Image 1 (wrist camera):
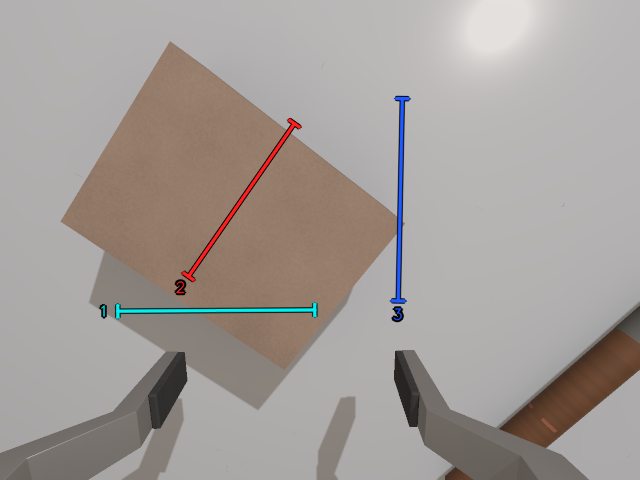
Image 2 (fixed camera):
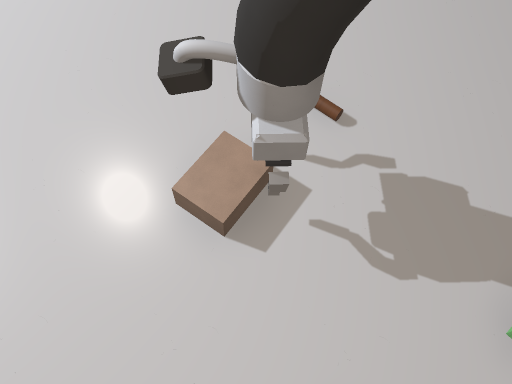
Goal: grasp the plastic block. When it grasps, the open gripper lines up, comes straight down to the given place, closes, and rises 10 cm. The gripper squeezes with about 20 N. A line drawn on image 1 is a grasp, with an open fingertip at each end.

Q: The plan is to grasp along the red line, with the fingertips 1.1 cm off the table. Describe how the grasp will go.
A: It's held firmly, and lifts cleanly.
